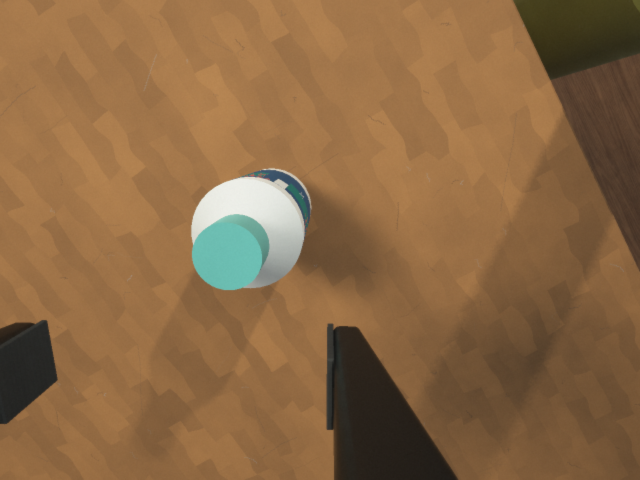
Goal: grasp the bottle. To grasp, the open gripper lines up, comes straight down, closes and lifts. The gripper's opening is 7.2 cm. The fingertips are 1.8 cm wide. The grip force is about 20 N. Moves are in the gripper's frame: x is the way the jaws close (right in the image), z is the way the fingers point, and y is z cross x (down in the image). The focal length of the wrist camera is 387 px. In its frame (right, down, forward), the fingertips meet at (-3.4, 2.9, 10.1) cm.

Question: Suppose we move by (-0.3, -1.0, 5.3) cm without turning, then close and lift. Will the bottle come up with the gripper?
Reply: No
